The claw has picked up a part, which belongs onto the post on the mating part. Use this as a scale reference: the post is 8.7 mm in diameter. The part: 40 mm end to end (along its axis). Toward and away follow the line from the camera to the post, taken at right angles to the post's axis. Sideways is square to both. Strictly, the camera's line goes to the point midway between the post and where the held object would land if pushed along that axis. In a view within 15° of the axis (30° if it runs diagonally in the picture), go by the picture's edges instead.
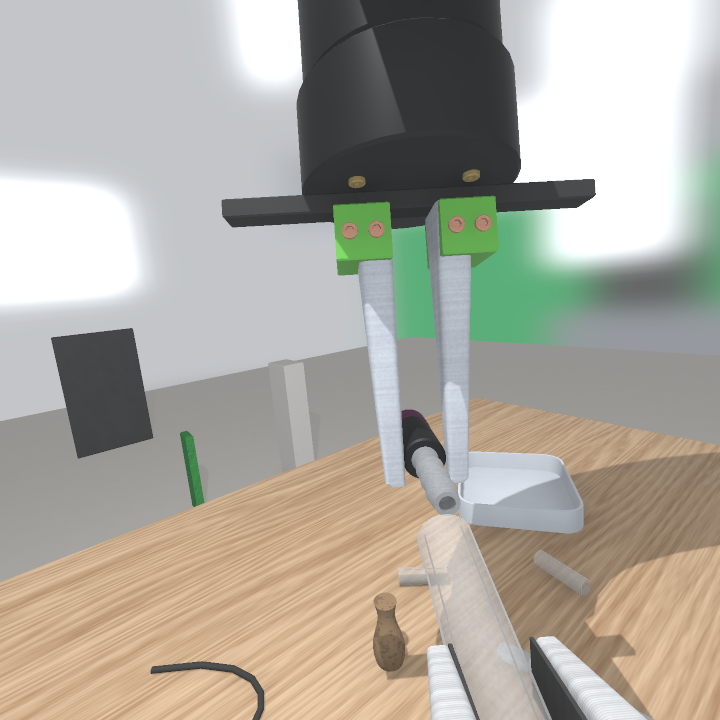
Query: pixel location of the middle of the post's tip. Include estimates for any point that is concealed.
(447, 504)

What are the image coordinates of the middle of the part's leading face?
(443, 534)

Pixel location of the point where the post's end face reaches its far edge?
(452, 514)

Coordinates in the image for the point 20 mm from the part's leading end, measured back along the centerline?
(471, 618)

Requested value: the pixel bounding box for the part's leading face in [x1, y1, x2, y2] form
[417, 513, 470, 554]

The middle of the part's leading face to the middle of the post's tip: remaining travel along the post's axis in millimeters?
9.3 mm

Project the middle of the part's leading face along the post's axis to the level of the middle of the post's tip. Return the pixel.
(434, 512)

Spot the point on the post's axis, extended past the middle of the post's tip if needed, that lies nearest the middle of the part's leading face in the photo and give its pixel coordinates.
(458, 525)

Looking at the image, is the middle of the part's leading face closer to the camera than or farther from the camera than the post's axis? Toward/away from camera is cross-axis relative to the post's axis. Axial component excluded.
farther

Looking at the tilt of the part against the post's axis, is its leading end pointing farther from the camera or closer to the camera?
closer

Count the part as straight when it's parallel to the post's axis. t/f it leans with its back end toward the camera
false
